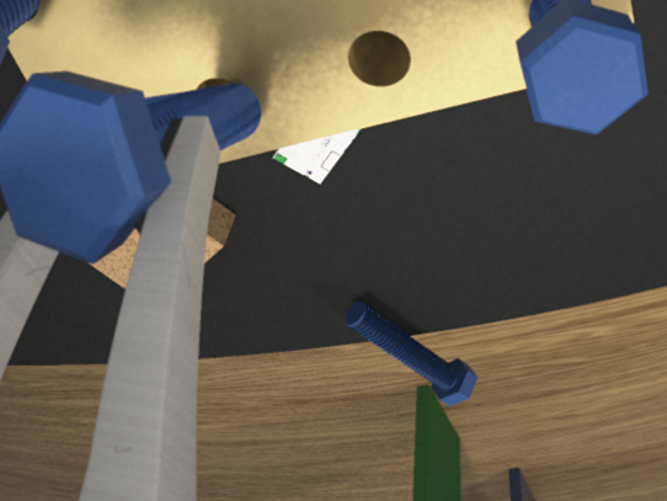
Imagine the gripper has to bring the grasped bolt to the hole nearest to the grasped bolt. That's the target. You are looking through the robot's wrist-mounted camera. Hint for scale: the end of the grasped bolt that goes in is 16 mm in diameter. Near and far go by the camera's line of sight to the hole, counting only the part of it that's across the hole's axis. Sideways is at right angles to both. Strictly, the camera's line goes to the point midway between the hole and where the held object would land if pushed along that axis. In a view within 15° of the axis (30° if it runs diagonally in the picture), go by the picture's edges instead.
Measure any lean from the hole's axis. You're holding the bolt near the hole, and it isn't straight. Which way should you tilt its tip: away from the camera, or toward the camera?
toward
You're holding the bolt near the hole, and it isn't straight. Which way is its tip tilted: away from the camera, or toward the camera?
away
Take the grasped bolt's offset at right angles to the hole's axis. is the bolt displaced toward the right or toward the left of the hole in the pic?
toward the right
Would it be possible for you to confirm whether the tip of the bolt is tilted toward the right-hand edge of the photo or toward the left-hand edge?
It is tilted toward the right-hand edge.
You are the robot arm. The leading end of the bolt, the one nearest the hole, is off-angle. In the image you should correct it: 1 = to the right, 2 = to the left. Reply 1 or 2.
2
